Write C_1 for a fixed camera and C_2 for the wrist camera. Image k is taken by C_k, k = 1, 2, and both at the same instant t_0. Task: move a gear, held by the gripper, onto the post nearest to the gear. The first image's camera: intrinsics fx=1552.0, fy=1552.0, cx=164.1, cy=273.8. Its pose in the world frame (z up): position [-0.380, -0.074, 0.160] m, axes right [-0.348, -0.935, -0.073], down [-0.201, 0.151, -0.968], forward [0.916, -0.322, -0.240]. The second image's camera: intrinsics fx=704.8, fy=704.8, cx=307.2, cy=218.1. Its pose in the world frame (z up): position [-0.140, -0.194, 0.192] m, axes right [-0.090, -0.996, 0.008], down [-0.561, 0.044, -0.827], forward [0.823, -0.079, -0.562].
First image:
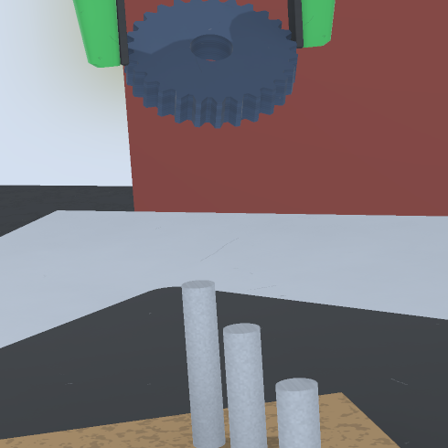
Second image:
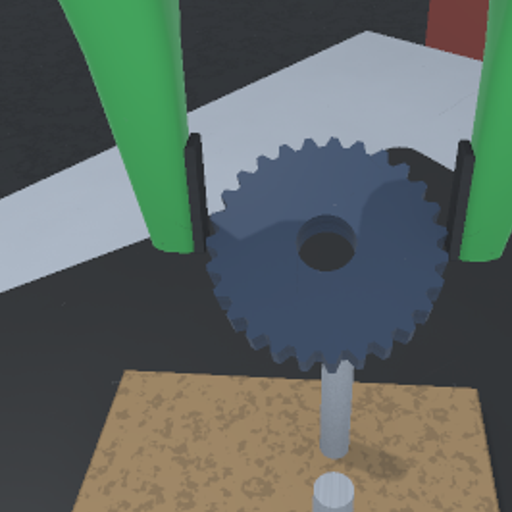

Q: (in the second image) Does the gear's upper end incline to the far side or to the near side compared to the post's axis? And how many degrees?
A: 32 deg to the near side
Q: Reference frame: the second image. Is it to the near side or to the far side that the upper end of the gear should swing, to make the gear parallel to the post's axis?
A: Far side
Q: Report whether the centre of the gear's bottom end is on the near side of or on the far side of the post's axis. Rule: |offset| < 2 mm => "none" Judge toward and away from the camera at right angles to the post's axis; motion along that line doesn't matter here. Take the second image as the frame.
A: Far side
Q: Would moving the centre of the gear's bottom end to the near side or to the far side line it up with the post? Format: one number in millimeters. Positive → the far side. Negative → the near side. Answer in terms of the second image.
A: -2
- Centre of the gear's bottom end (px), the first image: (209, 73)
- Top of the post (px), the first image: (241, 328)
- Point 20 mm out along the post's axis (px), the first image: (236, 247)
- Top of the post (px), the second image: (333, 489)
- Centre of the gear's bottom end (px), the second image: (326, 258)
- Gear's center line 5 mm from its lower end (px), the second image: (326, 248)
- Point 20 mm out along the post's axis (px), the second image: (336, 429)
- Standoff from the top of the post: 62 mm
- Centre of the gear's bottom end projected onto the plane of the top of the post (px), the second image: (320, 479)
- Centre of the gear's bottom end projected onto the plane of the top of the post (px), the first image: (226, 327)
